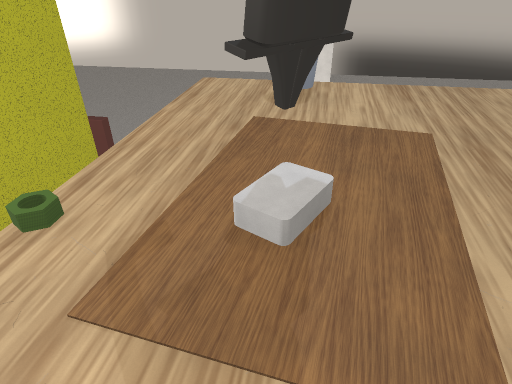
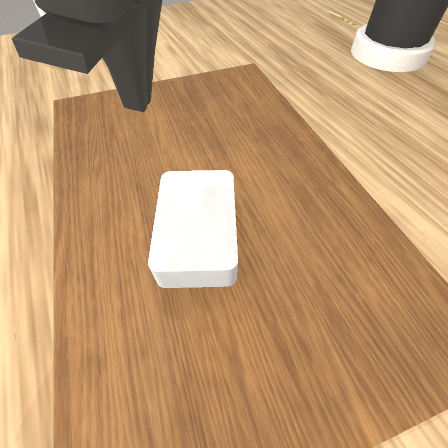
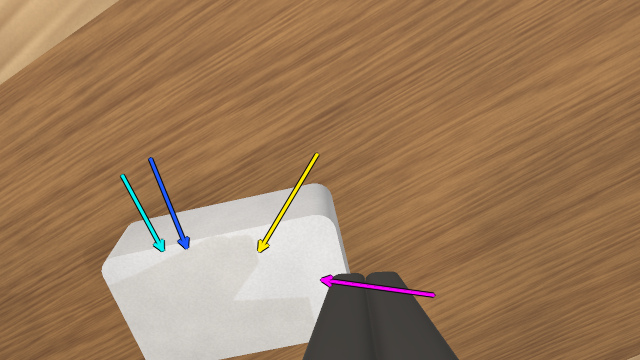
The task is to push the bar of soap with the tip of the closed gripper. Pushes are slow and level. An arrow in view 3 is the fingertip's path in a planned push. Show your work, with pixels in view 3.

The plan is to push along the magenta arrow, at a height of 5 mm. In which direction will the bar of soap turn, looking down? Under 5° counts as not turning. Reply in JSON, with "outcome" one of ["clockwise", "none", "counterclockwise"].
Center of mass: (238, 277)
Path: (433, 295) to (322, 279)
Looking along the push, its line passes 1 mm left of the center of mass.
That leaves almost no lever to turn it.
Answer: {"outcome": "none"}
